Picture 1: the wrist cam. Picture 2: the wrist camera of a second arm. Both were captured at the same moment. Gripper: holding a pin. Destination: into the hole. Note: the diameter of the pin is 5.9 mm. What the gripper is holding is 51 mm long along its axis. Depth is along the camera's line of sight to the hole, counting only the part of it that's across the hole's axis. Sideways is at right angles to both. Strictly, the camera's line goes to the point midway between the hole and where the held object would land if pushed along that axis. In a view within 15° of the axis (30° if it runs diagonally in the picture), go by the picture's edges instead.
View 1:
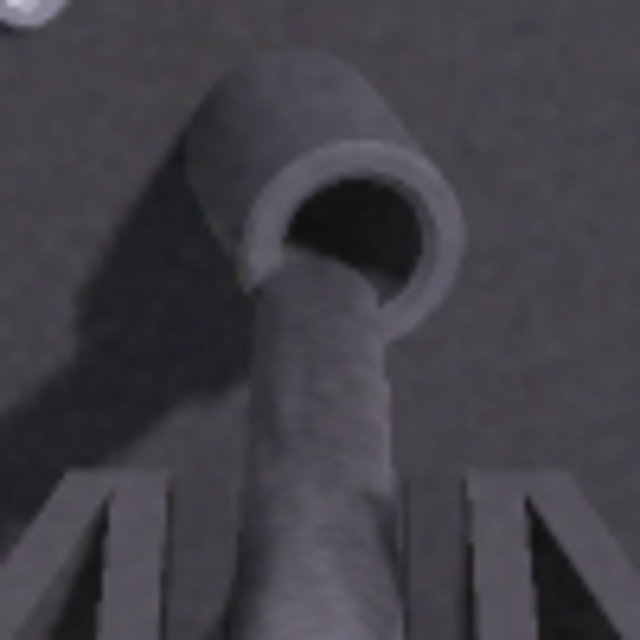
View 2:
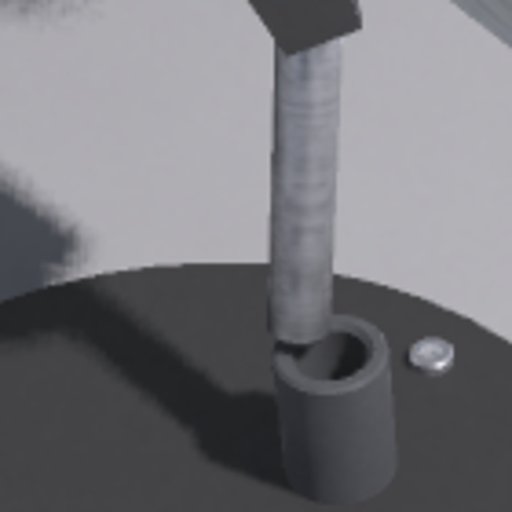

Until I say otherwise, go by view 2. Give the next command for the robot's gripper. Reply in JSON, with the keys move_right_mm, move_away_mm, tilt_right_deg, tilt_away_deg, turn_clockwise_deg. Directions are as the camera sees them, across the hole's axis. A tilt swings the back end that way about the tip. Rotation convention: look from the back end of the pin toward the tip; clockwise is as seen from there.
{"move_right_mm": 2.7, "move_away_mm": -2.0, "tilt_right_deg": -7, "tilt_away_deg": -12, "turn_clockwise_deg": 0}
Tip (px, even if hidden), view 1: (317, 316)
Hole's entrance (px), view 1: (355, 252)
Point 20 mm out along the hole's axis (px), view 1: (467, 426)
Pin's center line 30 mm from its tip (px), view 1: (317, 535)
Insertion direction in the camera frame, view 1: [-0.22, -0.41, 0.89]
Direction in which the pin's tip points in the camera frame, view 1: [0.00, -0.31, 0.95]
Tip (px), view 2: (298, 333)
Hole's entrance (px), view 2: (330, 350)
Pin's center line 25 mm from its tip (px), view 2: (307, 83)
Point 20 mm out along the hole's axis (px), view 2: (314, 181)
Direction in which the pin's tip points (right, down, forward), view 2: [-0.06, 0.83, 0.55]
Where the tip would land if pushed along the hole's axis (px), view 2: (298, 338)
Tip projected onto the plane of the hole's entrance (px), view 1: (314, 310)
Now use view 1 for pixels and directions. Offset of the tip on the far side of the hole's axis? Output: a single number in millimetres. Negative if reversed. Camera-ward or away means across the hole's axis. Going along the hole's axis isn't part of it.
1
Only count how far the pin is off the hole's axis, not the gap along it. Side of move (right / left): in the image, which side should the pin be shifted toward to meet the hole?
Right
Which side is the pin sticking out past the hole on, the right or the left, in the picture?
left
